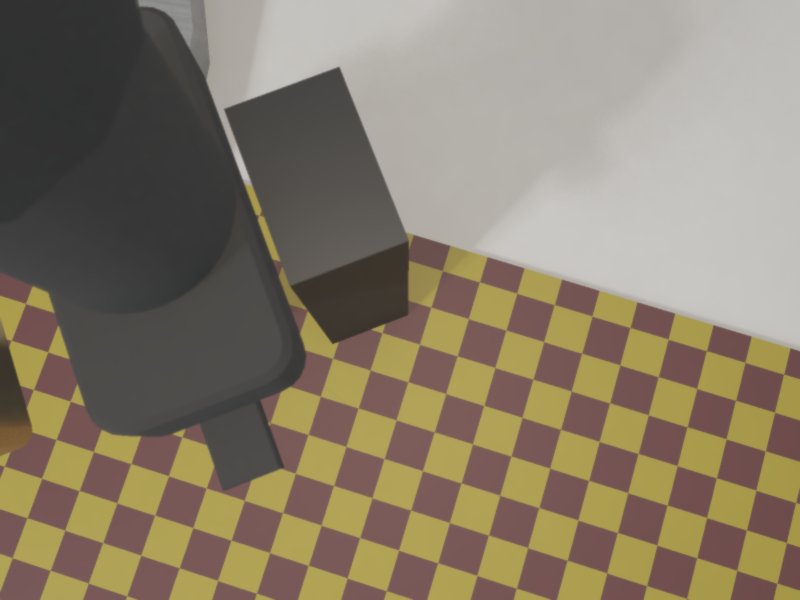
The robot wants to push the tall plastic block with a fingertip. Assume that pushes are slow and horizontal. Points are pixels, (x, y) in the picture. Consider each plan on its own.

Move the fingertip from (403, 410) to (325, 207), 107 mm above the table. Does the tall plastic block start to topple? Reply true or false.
true

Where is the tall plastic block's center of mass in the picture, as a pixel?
(335, 233)

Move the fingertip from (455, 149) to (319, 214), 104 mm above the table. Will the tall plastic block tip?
Yes
